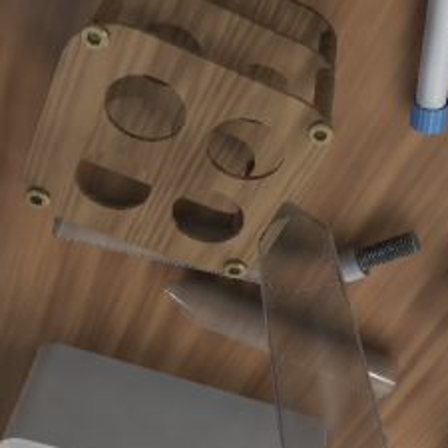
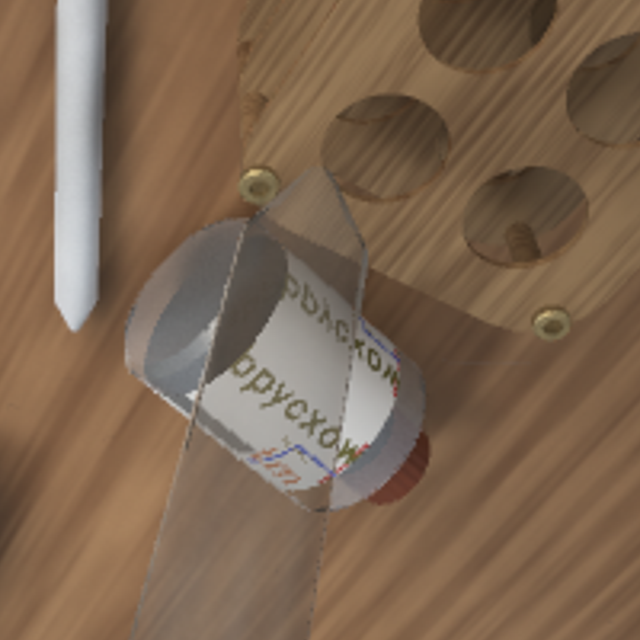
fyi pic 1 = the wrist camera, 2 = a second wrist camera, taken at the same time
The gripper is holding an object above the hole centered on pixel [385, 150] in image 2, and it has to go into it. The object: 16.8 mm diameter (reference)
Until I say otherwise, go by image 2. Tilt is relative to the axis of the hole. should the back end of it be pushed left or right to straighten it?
right
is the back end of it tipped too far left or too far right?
left
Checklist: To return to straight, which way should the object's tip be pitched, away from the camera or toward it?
The tip should be pitched 5.2° away from the camera.
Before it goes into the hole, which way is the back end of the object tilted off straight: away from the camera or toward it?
The back end is tilted 5.2° away from the camera.
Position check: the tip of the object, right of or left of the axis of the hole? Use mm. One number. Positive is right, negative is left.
-10.1
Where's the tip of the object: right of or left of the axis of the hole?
left
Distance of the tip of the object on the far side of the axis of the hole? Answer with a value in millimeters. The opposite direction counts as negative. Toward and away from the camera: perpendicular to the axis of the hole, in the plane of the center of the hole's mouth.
-7.4
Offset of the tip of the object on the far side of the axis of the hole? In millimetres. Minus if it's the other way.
-7.4
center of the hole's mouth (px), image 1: (245,150)
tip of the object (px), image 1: (287,208)
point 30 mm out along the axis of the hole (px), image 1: (227,237)
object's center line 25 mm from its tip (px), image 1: (301,276)
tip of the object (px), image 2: (318,177)
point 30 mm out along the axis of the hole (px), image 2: (413,271)
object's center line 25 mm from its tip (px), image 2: (290,308)
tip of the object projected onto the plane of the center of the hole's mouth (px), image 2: (311,121)
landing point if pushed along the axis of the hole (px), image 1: (292,165)
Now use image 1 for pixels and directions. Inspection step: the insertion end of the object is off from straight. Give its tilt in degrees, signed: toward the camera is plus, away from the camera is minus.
-10.3°
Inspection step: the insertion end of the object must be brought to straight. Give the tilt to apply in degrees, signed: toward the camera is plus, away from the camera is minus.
10.3°
